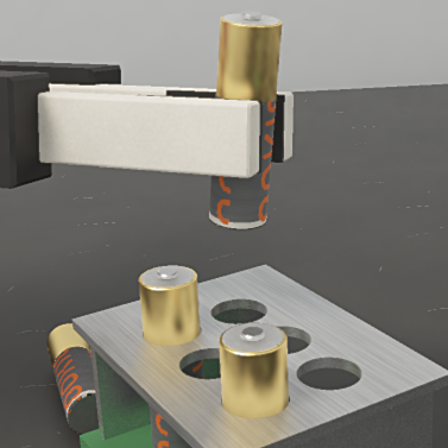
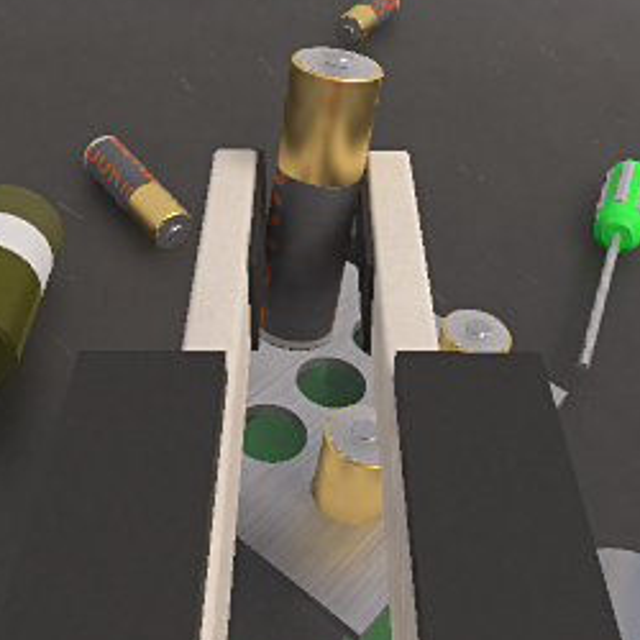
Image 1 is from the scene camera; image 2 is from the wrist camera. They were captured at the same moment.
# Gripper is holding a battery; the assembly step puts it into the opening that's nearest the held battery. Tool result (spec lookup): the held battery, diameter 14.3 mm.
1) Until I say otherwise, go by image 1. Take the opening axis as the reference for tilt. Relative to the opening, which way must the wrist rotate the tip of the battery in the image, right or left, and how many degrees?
Right, 6 degrees
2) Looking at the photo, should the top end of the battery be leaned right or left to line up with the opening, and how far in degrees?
Left, 6°
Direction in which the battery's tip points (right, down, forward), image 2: [-0.16, 0.88, 0.44]
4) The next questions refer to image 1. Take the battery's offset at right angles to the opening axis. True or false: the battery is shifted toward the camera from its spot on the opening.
True
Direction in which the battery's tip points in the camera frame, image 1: [-0.06, 0.93, 0.37]
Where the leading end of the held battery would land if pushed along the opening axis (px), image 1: (241, 312)
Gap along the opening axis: 26 mm
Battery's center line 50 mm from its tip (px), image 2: (337, 62)
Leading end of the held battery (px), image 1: (237, 219)
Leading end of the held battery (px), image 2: (292, 328)
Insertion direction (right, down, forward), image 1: [0.05, 0.94, 0.33]
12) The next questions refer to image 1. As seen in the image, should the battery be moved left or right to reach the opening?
Left
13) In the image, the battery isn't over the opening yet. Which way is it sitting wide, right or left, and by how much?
Right, 1 mm
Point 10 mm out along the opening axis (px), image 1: (237, 275)
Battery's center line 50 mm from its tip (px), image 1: (251, 18)
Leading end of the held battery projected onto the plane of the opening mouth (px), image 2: (273, 428)
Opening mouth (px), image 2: (269, 432)
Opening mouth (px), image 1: (239, 311)
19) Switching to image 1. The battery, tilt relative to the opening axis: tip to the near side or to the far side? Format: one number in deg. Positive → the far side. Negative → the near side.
2
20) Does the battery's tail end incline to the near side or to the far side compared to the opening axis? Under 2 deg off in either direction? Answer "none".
Near side
